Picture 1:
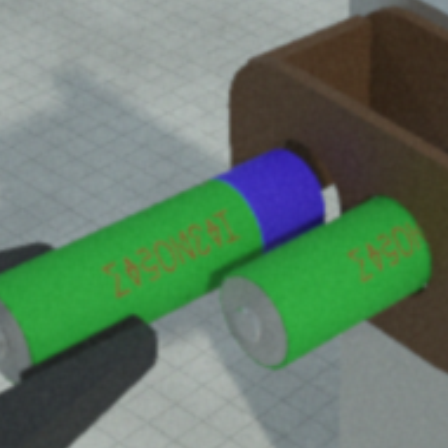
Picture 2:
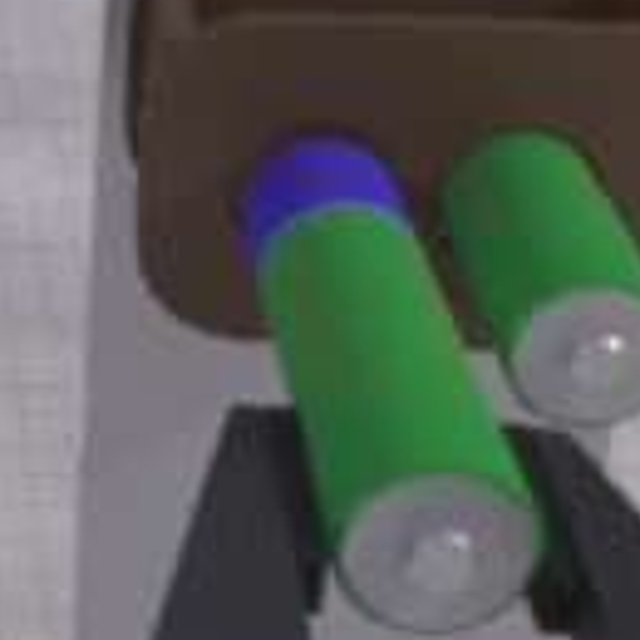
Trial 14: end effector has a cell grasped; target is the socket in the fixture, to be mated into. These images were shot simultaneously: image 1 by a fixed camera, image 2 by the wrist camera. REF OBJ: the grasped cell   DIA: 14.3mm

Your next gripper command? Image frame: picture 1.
It's lined up and straight, so guide it straight in.
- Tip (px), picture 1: (294,194)
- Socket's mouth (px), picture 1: (302,188)
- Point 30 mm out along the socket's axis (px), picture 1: (136,270)
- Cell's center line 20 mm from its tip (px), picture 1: (186,246)
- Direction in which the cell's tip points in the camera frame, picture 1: [0.66, -0.40, 0.64]
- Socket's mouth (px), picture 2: (315,196)
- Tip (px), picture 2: (318,207)
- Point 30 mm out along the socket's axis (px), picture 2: (368,379)
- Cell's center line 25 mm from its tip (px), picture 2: (368,352)
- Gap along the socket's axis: 1.7 mm
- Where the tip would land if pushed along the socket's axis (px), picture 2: (315,198)
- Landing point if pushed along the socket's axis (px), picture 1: (302,190)
